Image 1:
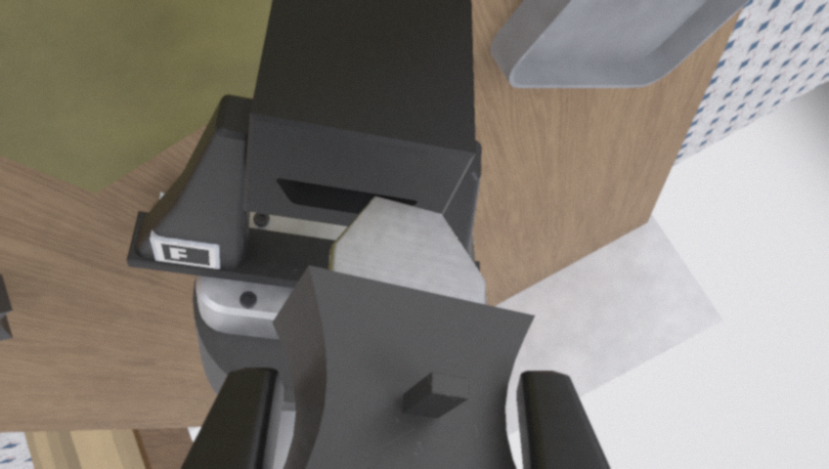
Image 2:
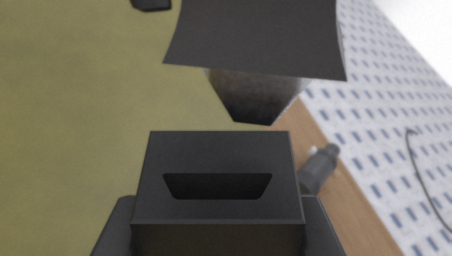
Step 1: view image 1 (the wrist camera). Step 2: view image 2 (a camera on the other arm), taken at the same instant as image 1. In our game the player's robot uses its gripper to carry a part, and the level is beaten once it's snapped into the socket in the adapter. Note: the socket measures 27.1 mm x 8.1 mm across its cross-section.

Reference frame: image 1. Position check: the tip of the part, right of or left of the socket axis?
right
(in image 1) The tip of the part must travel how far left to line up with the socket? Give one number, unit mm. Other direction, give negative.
10.9
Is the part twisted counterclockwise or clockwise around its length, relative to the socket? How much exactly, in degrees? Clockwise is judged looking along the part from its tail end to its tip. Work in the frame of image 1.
clockwise, 9.8 degrees
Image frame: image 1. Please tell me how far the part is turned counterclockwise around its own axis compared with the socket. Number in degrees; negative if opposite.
-9.8
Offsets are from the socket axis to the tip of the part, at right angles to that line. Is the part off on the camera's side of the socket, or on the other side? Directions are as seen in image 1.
the camera's side
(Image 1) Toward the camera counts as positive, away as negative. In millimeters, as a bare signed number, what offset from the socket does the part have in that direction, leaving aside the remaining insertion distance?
12.0
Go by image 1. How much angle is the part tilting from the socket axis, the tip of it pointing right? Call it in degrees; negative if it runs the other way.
-0.5
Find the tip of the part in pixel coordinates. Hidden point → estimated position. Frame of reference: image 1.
[404, 211]
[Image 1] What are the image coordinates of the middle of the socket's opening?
[345, 200]
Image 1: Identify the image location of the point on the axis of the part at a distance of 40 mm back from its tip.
[398, 444]
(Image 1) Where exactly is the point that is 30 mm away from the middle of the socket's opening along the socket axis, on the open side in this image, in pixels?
[332, 346]
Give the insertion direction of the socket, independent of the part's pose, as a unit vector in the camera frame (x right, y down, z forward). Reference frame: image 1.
[0.02, -0.85, 0.52]
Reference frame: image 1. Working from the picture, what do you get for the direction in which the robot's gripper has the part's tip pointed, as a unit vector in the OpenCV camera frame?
[0.01, -0.84, 0.54]
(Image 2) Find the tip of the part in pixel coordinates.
[252, 119]
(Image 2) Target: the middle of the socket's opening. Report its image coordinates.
[217, 185]
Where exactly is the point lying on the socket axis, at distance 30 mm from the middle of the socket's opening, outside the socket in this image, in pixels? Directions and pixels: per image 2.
[213, 84]
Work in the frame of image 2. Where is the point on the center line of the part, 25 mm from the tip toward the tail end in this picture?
[258, 27]
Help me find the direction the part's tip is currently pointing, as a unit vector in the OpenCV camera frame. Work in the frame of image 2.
[-0.01, 0.75, 0.66]
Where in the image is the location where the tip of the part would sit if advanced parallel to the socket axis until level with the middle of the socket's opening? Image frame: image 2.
[251, 145]
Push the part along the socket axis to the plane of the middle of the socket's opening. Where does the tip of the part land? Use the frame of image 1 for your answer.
[406, 168]
